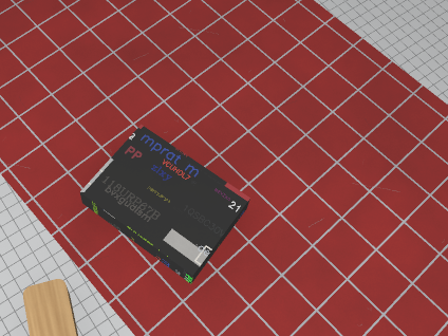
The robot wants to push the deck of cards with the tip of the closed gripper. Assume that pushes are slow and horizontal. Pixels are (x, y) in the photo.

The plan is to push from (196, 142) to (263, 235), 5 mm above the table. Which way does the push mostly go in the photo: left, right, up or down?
down

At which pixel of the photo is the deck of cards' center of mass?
(165, 200)

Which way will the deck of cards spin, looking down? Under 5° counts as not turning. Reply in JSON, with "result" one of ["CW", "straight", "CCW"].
{"result": "CW"}
